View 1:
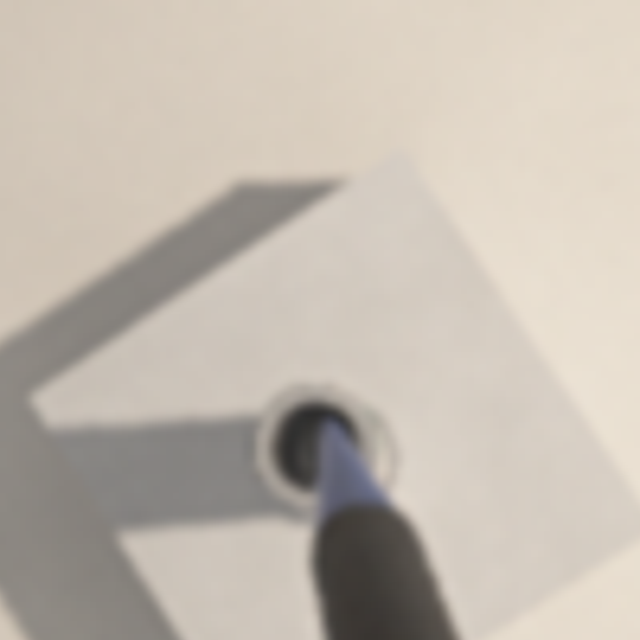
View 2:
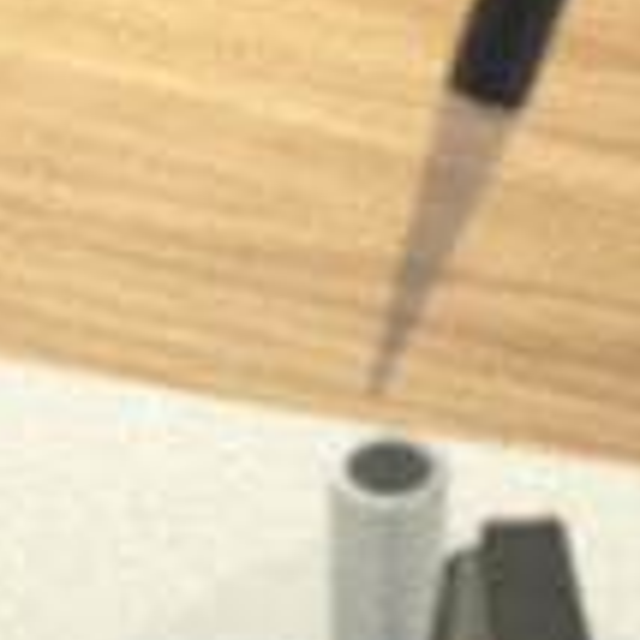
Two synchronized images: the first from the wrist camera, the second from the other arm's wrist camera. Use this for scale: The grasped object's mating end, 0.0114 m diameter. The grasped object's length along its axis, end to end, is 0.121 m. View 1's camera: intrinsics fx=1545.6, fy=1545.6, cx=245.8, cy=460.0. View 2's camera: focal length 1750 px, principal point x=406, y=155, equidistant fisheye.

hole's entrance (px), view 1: x=315, y=446
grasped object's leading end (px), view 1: x=330, y=427
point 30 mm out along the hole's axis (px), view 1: x=299, y=435
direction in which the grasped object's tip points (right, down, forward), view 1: [-0.03, -0.30, 0.95]
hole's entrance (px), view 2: x=388, y=467
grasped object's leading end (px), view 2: x=373, y=394
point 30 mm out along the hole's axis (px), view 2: x=391, y=308
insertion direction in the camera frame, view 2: [-0.02, 0.87, 0.50]
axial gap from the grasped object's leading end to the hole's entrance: 12 mm
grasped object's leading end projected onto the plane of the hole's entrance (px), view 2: x=372, y=457
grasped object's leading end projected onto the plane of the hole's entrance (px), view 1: x=335, y=432
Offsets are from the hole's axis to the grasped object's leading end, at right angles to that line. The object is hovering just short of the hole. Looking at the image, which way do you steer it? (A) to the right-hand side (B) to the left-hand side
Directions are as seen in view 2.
A
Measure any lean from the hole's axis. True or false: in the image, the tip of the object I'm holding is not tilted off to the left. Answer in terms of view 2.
False
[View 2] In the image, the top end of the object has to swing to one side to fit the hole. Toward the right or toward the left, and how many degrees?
Toward the left, 18°
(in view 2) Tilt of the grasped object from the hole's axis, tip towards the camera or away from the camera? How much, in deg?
12° towards
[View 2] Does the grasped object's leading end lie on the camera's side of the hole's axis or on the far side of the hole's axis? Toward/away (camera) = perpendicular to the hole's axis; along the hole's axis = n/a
far side
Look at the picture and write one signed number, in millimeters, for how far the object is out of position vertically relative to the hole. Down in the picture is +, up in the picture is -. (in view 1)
-2 mm
